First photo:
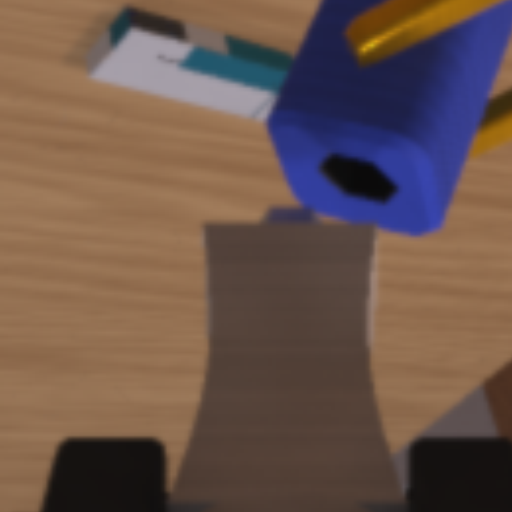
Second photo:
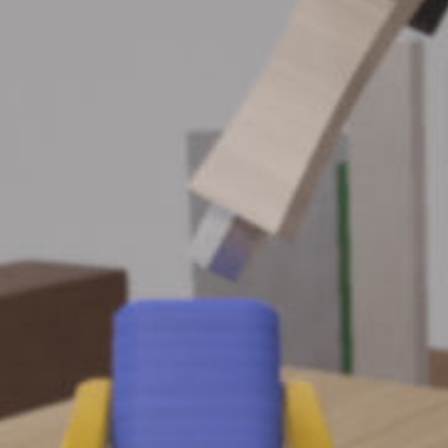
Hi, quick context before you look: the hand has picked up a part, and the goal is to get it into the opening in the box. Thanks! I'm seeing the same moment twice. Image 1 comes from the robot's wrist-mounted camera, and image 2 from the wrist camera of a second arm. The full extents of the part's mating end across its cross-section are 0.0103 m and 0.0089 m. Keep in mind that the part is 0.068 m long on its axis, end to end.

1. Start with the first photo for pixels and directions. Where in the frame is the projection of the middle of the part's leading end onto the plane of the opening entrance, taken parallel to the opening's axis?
[321, 166]
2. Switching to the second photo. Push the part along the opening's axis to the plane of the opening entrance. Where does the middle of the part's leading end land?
[212, 333]
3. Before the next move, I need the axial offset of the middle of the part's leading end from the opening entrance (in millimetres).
10
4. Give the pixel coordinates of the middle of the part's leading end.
[212, 270]
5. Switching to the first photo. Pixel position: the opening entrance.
[357, 178]
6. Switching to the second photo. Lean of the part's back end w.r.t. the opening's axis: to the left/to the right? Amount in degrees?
29 degrees right
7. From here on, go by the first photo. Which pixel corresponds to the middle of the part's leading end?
[290, 236]
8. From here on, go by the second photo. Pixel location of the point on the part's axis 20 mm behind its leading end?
[274, 155]
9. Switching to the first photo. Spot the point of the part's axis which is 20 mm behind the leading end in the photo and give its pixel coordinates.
[289, 332]
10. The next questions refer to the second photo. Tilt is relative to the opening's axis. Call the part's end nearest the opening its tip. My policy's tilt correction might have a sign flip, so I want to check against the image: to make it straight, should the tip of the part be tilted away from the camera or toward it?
The tip should be tilted toward the camera.
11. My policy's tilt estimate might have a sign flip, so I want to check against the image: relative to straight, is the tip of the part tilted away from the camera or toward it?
The tip is tilted away from the camera.
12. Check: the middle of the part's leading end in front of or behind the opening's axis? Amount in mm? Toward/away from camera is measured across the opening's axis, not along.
5 mm behind
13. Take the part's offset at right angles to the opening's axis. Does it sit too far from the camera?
Yes.
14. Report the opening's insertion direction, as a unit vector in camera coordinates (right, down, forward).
[0.00, 0.91, -0.41]
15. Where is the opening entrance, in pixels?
[205, 321]
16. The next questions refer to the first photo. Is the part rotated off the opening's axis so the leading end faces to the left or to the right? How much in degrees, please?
12 degrees left
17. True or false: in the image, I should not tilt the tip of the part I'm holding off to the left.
True
